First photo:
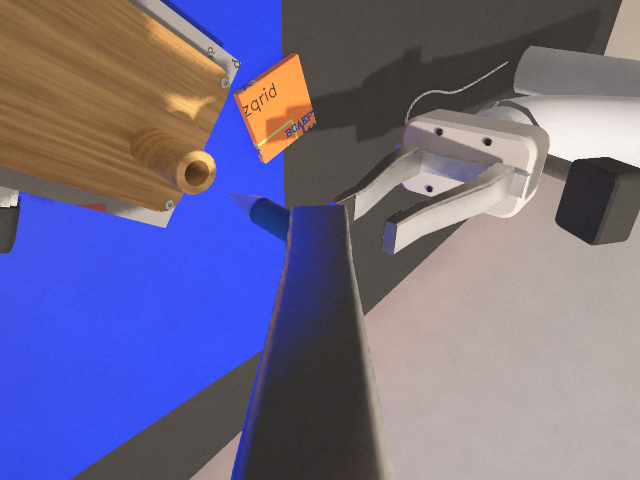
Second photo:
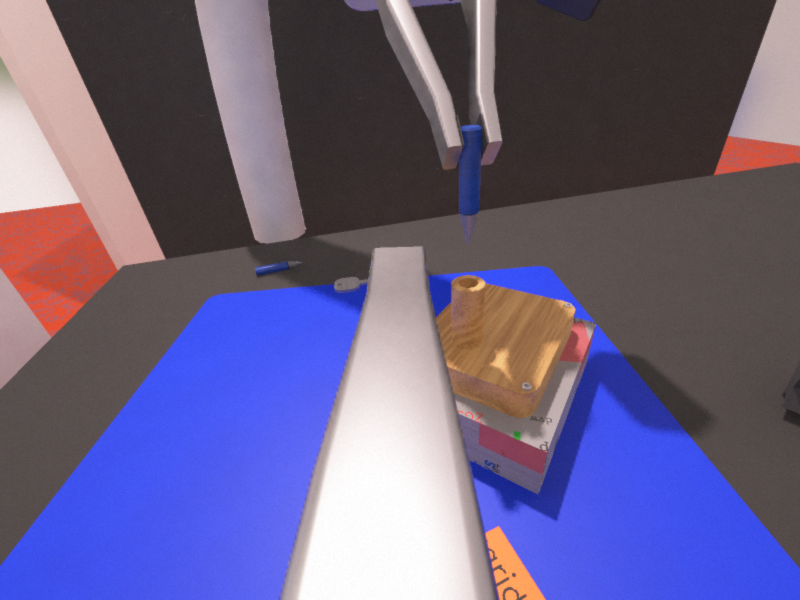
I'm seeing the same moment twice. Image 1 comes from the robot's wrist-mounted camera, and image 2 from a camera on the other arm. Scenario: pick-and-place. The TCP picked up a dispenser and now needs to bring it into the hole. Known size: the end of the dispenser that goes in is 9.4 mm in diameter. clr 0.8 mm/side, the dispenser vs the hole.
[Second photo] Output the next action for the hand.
It's lined up and straight, so guide it straight in.

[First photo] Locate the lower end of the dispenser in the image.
(231, 194)

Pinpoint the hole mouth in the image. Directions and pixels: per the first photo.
(197, 173)

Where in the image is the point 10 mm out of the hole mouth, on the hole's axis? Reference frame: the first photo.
(210, 181)

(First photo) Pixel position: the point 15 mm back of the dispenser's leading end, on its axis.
(257, 208)

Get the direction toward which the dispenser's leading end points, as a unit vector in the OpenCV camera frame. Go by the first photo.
[-0.72, -0.40, 0.57]

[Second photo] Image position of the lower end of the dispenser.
(468, 242)

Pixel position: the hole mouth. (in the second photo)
(468, 282)

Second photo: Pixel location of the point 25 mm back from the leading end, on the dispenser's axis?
(469, 194)

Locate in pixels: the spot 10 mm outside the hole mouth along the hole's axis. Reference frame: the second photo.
(468, 266)

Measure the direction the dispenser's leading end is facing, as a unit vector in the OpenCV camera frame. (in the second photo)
[0.08, 0.84, 0.54]

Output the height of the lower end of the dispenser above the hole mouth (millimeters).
23.8 mm

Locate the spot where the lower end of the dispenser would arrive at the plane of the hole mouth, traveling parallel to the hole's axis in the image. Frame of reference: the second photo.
(467, 282)

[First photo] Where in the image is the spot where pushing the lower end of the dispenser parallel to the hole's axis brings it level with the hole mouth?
(197, 174)
